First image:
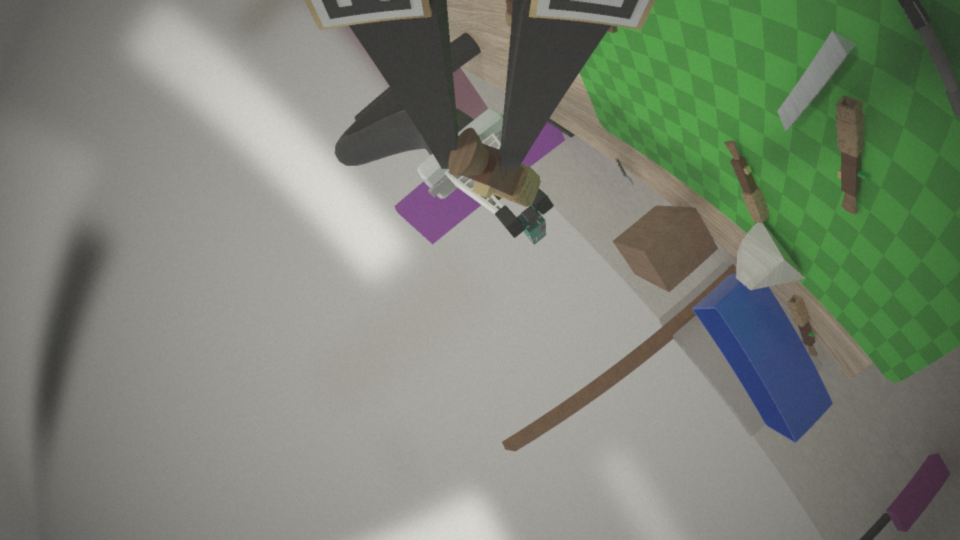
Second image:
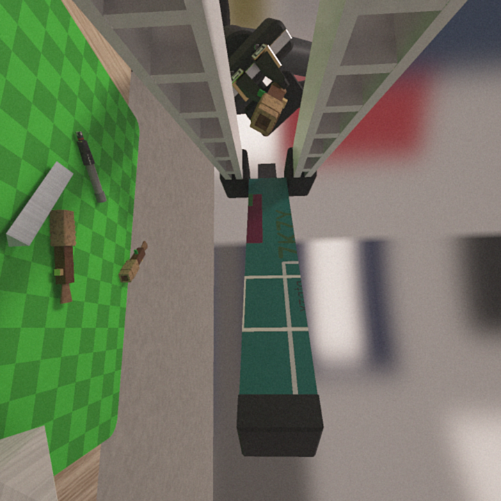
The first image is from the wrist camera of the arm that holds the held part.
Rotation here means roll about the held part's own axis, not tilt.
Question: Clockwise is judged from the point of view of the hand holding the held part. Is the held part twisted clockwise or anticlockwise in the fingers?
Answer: clockwise
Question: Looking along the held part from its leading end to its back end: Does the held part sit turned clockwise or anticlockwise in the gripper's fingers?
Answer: anticlockwise
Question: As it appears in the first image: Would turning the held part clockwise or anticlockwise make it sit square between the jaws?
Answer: anticlockwise
